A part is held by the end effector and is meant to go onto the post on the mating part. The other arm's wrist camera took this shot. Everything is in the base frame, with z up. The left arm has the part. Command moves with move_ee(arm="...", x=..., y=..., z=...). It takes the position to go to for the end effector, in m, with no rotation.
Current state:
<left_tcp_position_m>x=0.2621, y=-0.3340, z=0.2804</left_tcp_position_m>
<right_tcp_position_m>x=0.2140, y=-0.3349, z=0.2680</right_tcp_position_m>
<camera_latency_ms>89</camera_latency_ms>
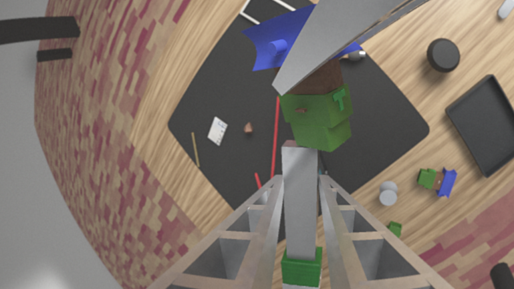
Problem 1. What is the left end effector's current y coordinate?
-0.3340
